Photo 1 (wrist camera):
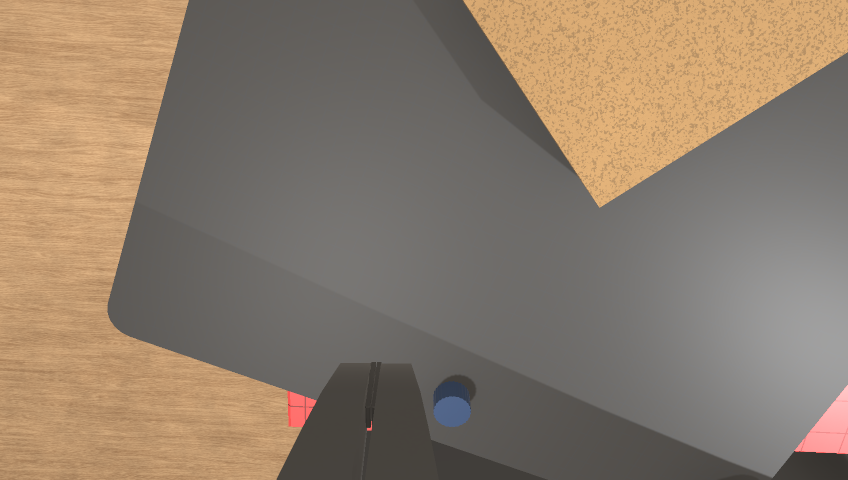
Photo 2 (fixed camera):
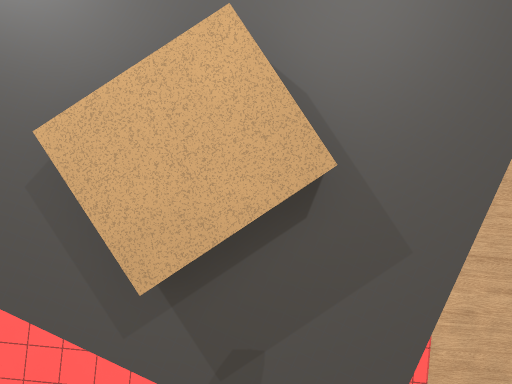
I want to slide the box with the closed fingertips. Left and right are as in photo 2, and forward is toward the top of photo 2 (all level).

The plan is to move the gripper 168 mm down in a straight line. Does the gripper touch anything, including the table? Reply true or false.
false
